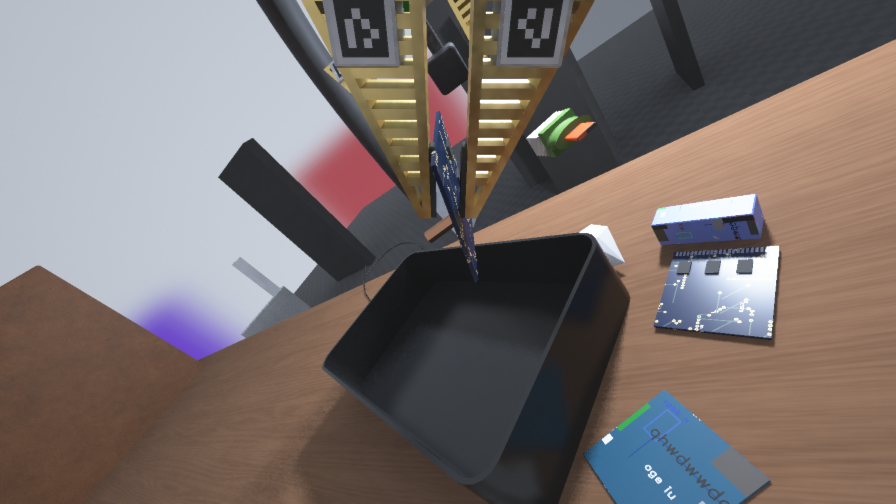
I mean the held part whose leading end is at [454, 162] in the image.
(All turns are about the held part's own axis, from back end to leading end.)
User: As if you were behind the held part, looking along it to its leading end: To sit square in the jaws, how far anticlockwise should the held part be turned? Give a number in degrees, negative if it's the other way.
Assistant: -18

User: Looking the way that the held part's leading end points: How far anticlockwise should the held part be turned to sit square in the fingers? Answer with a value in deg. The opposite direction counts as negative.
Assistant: -18
